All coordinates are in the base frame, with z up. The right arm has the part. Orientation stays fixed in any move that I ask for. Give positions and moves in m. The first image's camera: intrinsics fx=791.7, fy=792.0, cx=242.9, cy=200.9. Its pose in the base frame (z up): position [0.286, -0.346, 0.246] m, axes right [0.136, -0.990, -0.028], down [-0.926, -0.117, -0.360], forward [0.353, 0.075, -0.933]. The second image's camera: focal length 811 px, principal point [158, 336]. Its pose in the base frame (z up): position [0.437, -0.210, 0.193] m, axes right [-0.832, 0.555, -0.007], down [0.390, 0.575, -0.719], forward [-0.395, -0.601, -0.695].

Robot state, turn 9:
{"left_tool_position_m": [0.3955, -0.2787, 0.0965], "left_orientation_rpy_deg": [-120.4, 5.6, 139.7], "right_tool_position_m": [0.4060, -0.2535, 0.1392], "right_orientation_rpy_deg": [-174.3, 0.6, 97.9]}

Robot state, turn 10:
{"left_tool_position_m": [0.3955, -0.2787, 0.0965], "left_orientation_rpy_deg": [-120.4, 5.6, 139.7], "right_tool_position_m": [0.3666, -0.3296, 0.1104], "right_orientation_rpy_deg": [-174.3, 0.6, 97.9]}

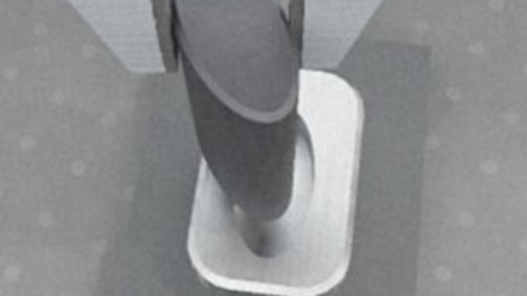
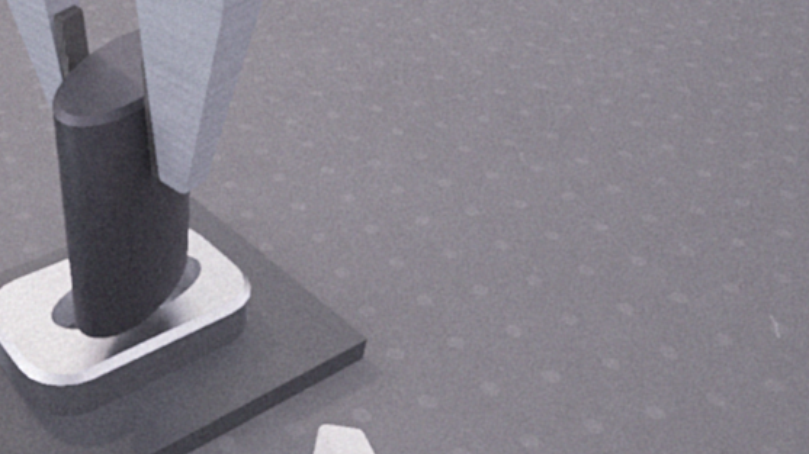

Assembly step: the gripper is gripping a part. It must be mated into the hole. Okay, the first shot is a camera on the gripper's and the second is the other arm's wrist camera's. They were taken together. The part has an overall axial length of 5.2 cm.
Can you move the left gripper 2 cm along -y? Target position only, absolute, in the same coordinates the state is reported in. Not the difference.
[0.3955, -0.2987, 0.0965]
